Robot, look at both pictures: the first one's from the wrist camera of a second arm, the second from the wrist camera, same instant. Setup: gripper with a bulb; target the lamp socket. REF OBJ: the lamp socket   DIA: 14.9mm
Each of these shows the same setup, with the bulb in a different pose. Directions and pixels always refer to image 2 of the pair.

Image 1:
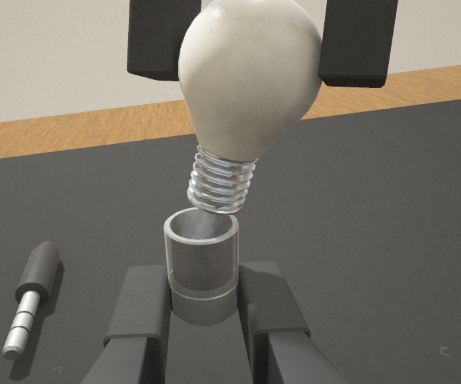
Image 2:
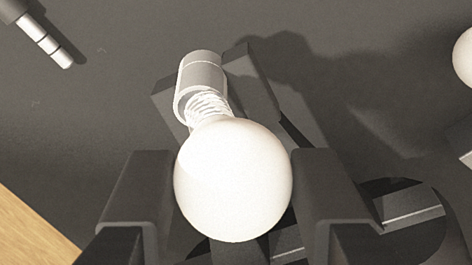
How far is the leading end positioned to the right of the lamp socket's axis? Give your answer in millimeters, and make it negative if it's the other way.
1.7
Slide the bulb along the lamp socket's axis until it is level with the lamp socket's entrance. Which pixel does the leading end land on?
(206, 99)

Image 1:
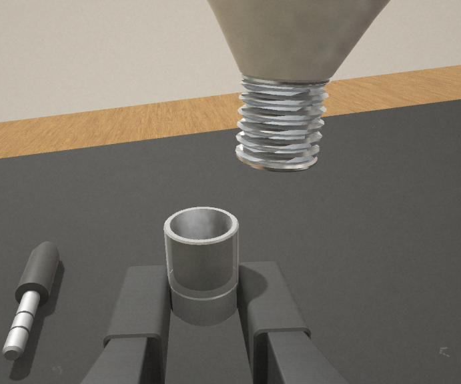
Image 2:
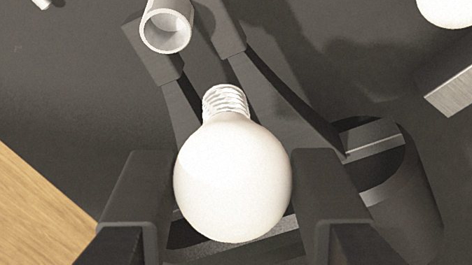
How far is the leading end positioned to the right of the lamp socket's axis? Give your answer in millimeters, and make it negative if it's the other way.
21.3
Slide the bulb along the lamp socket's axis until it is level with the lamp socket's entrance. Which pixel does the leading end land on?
(224, 60)

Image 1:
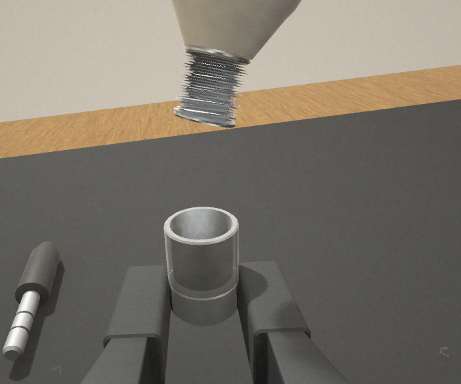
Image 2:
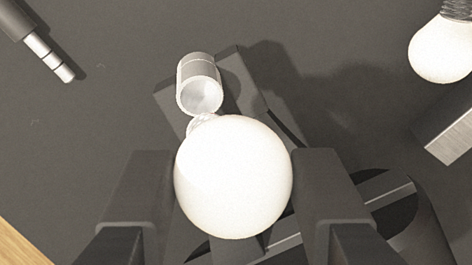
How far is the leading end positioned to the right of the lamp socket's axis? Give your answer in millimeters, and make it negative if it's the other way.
1.4
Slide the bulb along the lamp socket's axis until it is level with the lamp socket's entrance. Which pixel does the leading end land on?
(203, 95)

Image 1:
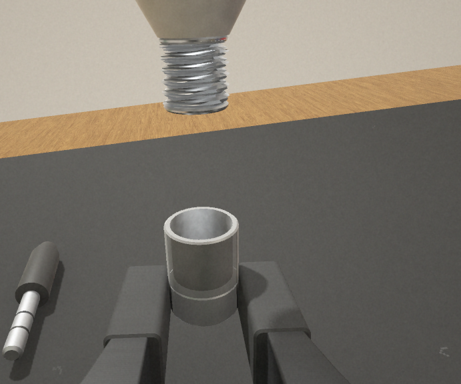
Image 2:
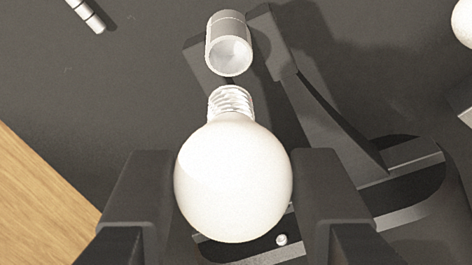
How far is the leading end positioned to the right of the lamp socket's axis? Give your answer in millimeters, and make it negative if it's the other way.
0.0
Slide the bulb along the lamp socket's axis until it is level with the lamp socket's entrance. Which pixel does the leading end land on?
(228, 57)
